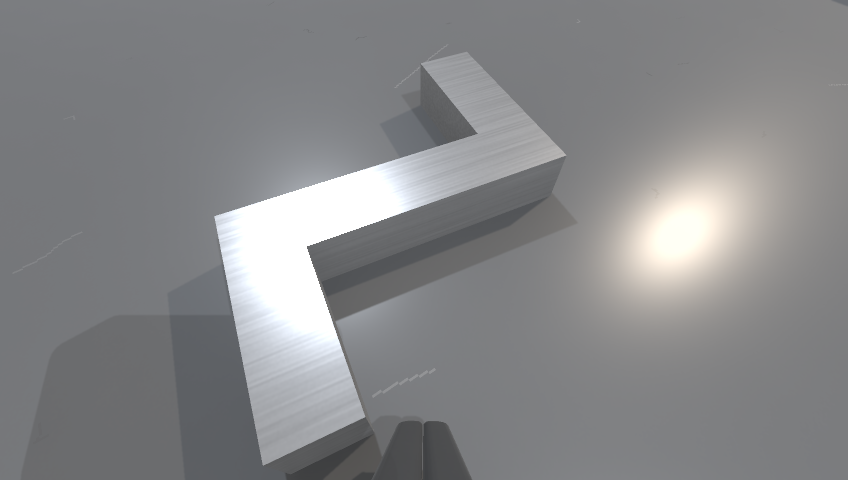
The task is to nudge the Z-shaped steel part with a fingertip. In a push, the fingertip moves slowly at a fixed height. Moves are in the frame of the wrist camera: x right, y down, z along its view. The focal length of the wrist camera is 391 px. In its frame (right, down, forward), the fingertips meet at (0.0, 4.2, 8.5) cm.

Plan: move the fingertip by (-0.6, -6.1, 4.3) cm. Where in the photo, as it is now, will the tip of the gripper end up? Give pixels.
(405, 182)

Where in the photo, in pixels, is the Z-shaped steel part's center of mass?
(402, 204)

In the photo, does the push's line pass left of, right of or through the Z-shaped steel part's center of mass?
Through it

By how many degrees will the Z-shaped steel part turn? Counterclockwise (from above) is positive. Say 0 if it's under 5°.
0

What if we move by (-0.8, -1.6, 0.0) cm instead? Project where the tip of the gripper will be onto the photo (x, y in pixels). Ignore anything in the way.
(387, 358)
